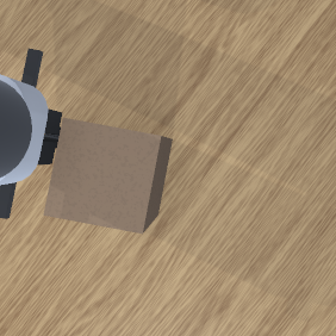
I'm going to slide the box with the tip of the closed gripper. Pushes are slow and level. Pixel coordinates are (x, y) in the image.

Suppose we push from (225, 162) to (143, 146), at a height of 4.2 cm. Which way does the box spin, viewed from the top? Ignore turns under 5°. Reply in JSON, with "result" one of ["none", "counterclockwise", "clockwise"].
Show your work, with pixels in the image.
In the image, it goes mostly left.
The center of mass is at (116, 172).
The push's line passes above the center of mass.
Pushing left, above the center of mass, turns it counterclockwise.
Answer: {"result": "counterclockwise"}
